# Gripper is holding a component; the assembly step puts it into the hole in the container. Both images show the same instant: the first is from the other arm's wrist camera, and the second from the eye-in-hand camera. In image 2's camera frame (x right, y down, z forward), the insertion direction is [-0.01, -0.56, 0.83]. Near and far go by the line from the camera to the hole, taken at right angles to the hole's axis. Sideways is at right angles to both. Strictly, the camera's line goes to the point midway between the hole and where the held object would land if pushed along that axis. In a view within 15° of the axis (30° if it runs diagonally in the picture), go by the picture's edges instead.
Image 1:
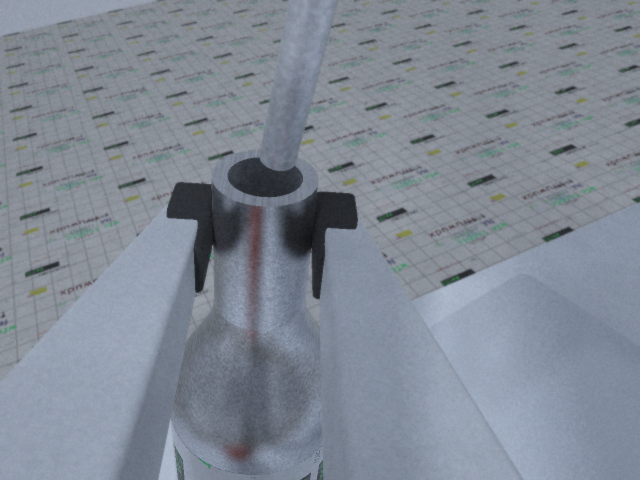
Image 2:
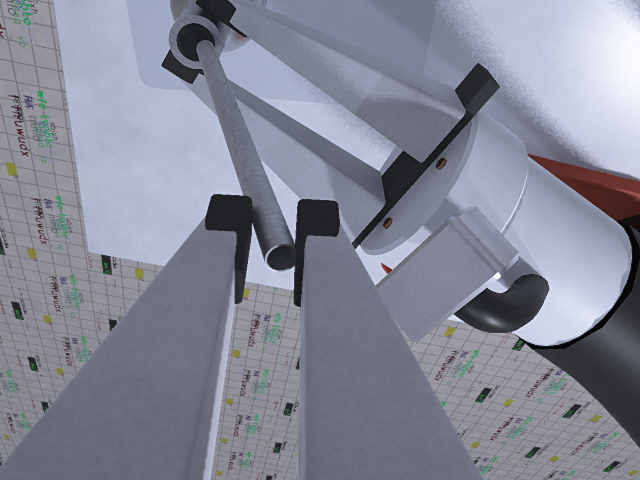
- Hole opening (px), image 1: (265, 176)
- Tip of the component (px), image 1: (277, 157)
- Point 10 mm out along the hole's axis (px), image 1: (267, 127)
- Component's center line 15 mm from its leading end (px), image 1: (293, 87)
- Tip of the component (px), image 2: (205, 49)
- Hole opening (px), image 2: (195, 42)
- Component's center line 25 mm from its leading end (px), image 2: (214, 72)
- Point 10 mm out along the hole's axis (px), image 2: (191, 50)
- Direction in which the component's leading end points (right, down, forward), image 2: [-0.26, -0.55, 0.79]
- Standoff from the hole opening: 6.4 mm
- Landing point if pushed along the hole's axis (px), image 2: (208, 44)
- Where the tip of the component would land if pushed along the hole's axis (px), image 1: (276, 188)

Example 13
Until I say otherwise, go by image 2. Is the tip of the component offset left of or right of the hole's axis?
Right

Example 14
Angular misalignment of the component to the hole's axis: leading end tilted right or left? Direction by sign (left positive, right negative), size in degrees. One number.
13

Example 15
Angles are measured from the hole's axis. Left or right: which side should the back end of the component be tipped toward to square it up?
Left

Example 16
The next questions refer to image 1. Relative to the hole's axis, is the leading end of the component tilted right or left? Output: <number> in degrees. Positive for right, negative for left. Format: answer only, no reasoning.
-7
